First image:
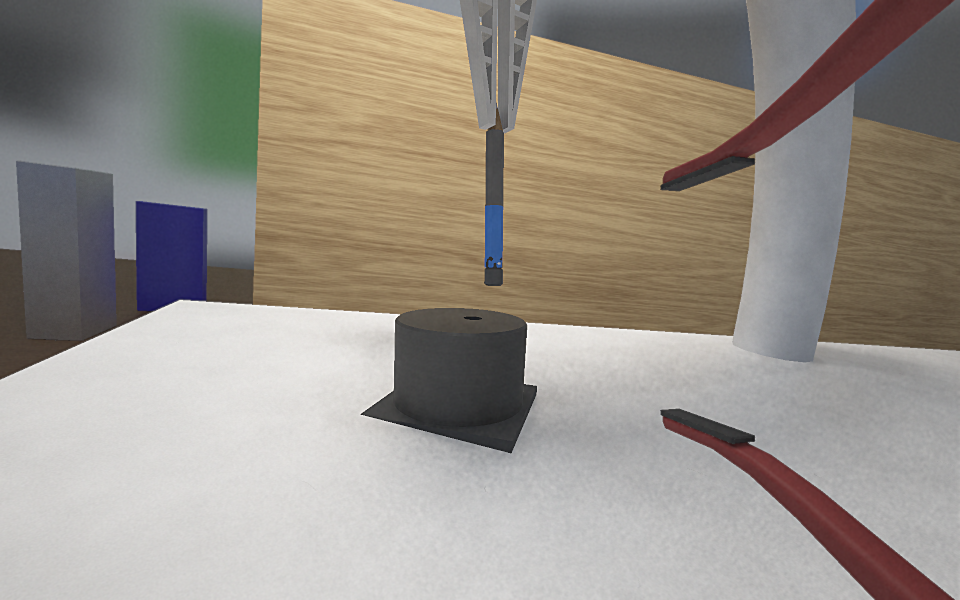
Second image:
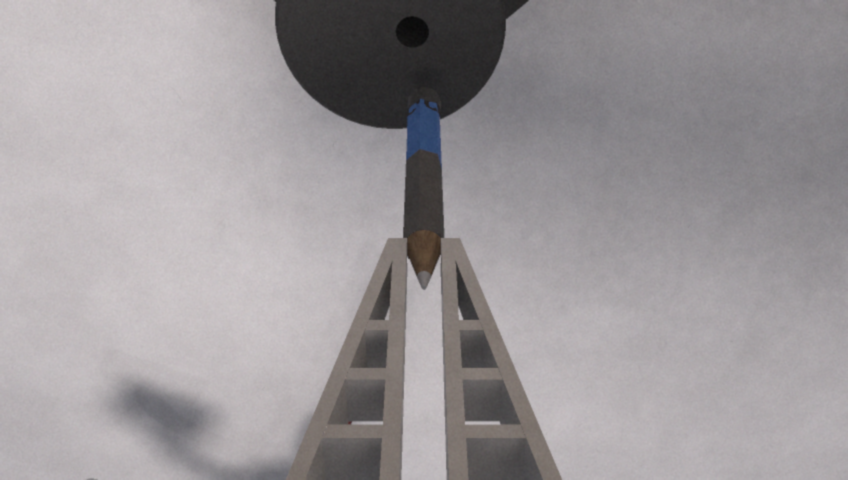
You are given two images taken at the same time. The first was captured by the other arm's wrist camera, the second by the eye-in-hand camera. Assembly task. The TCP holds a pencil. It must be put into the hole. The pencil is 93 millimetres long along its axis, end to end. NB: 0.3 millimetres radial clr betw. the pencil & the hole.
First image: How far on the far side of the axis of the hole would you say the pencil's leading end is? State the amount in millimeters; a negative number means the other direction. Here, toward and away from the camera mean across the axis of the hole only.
-8.9

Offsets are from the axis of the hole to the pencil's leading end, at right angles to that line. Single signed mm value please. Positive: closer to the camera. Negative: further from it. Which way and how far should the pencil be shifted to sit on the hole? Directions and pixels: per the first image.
-8.9

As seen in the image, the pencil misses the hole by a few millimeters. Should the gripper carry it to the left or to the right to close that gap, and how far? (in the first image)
To the left, 10.0 mm

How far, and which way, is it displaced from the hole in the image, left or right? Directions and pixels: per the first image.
10.0 mm right

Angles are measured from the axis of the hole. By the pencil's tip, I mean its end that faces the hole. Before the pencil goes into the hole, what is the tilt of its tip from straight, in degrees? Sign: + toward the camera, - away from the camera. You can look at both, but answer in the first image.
+5°

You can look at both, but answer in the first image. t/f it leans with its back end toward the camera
false

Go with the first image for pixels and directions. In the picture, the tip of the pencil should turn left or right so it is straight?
left

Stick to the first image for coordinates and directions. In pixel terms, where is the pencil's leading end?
(493, 285)

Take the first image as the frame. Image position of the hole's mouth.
(472, 318)

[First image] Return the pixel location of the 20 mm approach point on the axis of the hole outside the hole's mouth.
(474, 281)

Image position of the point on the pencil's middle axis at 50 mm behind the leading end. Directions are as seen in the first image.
(494, 187)

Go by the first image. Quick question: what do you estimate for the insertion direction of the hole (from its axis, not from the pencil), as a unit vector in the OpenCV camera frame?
[-0.05, 0.99, 0.15]

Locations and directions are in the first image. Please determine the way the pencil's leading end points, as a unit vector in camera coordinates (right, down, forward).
[-0.01, 1.00, 0.06]

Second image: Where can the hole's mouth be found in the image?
(412, 32)

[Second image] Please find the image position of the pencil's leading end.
(424, 100)

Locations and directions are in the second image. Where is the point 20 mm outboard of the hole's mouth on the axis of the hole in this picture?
(410, 61)

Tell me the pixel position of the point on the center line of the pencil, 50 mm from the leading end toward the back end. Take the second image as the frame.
(424, 183)

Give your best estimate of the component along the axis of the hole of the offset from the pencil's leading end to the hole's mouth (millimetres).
19.3 mm

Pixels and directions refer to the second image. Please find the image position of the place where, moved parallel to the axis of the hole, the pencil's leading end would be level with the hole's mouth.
(424, 70)

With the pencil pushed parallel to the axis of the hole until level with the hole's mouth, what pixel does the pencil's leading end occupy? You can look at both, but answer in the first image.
(491, 322)
